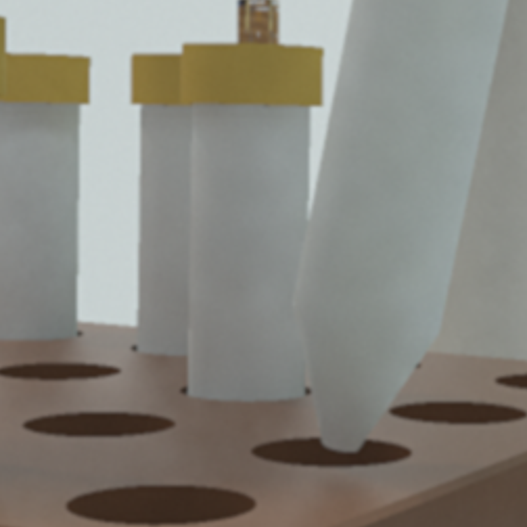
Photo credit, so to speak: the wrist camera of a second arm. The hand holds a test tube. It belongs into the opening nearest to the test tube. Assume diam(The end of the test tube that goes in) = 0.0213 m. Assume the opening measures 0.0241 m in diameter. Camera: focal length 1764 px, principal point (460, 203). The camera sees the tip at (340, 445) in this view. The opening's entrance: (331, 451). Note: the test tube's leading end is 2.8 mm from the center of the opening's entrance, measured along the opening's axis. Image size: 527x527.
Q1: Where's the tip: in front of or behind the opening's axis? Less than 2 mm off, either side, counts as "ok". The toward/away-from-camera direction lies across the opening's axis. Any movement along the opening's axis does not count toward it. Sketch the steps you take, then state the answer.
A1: Tip at (340, 445), opening at (331, 451)
Gap along the axis ≈ 2.8 mm
Pushed straight in, it lands at (339, 465)
Its miss has a component of 13.7 px toward the viewer
Scale that way ≈ 1.29 px/mm
Offset = 13.7 / 1.29 = 10.6 mm
Answer: in front

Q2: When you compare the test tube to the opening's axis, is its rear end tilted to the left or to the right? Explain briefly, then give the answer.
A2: Tip at (340, 445)
50 mm back along its center line: (409, 105)
If it were straight, that would be at (347, 97)
The difference has a component of 61.0 px to the right
At about 7.08 px/mm, that's 61.0 / 7.08 = 8.6 mm
Its rear end leans asin(8.6 / 50) = 10° that way, so its tip points to the left
Answer: right

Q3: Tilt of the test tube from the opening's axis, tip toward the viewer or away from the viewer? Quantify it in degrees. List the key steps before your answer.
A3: If it were straight, the test tube would be seen about 80° from end-on
It's seen about 75° from end-on
Its rear end leans 80 - 75 = 5° toward the viewer, so its tip points away from the viewer
Answer: away, 5°

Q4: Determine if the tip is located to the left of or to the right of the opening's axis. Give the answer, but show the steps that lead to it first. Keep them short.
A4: Tip at (340, 445), opening at (331, 451)
Gap along the axis ≈ 2.8 mm
Pushed straight in, it lands at (339, 465)
Its miss has a component of 8.3 px to the right
Scale that way ≈ 6.83 px/mm
Offset = 8.3 / 6.83 = 1.2 mm
Answer: right

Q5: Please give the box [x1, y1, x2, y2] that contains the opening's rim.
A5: [251, 437, 411, 467]

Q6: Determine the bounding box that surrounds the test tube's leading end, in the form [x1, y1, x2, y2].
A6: [322, 439, 358, 451]

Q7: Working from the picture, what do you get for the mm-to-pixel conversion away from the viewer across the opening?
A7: 1.2

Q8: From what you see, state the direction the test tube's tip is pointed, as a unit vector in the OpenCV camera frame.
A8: [-0.20, 0.97, 0.12]
